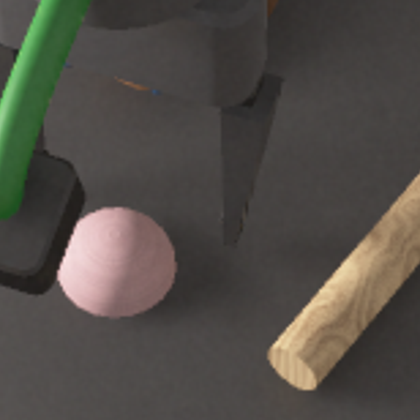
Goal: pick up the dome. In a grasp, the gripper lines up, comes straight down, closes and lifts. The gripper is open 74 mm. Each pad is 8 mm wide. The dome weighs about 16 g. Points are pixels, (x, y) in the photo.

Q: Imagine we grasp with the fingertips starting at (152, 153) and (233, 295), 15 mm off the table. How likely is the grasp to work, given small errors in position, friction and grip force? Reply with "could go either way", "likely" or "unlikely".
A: unlikely
